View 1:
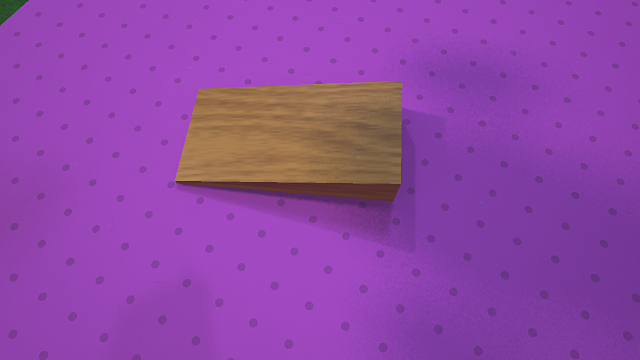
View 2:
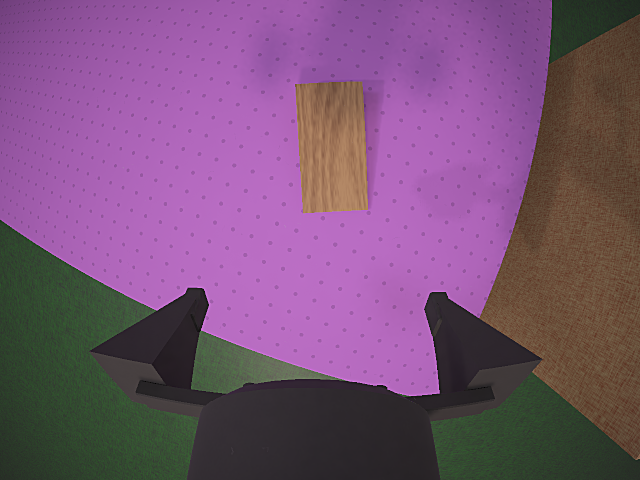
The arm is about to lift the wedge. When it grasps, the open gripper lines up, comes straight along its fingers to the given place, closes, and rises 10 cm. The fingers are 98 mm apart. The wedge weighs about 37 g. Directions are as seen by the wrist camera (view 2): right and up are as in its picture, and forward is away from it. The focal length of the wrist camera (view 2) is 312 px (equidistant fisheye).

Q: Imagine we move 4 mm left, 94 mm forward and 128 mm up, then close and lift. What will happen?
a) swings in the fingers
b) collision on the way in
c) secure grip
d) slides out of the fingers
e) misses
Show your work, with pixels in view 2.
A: Open fingertips: [250, 109] and [376, 110]
Their height above the table: 15 mm
Way in: clear.
The fingers overlap it by 4 mm from their tips.
Width at the pads: 53 mm
Once gripped, the pads press on it about 10° from head-on.
Weight: about 37 g
Center of mass: [331, 132]
The pads can hold that.
Answer: c

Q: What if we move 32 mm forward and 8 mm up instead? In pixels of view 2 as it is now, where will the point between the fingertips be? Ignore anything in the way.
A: [317, 274]

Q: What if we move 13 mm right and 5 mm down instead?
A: [346, 313]

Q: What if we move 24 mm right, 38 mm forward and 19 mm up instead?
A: [361, 252]

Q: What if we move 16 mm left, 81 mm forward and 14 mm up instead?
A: [294, 258]

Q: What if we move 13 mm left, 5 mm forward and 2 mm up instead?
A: [287, 293]

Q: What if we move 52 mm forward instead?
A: [317, 284]

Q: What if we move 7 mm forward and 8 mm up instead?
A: [316, 280]

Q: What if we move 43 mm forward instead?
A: [317, 286]
